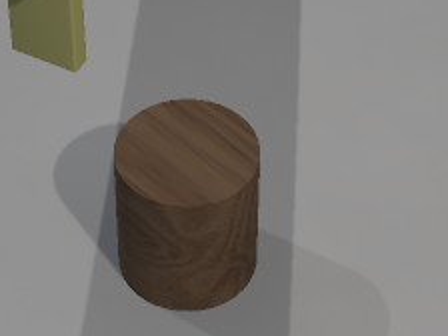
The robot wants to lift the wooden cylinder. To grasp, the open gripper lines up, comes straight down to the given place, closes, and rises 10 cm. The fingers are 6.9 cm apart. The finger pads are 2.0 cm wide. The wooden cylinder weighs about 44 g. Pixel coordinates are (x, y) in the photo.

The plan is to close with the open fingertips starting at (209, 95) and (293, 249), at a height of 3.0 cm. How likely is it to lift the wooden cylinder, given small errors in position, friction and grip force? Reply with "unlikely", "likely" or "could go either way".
could go either way
